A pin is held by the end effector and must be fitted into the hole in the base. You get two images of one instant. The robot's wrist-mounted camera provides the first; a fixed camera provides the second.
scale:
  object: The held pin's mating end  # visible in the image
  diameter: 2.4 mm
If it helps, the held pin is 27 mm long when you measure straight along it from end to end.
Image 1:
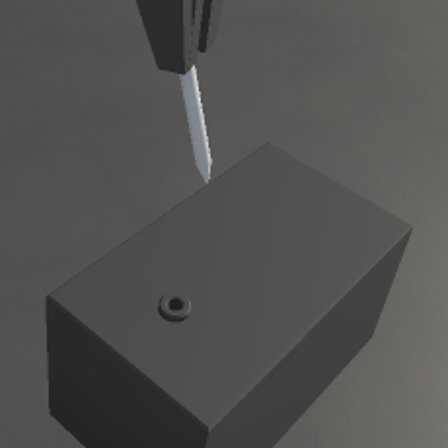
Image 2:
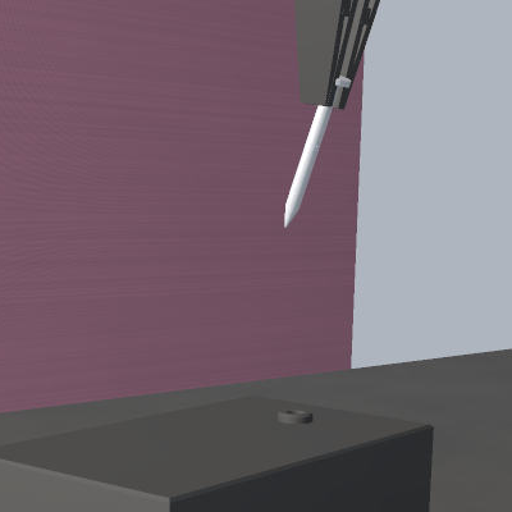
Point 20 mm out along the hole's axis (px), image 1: (184, 226)
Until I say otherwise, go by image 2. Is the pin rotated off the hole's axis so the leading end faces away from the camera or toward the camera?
Away
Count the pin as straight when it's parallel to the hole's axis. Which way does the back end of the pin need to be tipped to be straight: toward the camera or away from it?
The back end needs to be tipped away from the camera.
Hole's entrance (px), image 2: (295, 412)
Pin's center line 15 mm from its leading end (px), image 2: (313, 144)
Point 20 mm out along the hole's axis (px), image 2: (299, 297)
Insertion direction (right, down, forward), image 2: [-0.03, 0.99, 0.16]
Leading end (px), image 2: (285, 227)
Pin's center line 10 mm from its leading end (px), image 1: (197, 125)
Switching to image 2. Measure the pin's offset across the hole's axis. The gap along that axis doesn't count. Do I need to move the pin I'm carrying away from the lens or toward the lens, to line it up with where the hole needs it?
I need to move it toward the lens.
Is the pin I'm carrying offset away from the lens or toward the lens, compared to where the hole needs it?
It's offset away from the lens.
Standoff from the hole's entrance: 31.9 mm
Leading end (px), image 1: (207, 183)
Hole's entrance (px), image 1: (175, 304)
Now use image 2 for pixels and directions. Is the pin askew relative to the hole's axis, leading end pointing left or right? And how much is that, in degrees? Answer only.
16° left
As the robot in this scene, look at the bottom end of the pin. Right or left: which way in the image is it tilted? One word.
left
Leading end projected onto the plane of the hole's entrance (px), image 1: (188, 313)
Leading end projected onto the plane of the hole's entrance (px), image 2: (279, 409)
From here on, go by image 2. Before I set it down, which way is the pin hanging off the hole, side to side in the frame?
Left
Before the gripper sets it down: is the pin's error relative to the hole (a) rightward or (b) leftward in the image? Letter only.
b
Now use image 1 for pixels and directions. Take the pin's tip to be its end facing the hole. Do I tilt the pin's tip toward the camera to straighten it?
No.
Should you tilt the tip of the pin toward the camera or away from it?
away
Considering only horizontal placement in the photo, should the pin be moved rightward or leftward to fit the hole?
It should be moved leftward.
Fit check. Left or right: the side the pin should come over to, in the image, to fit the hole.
Left
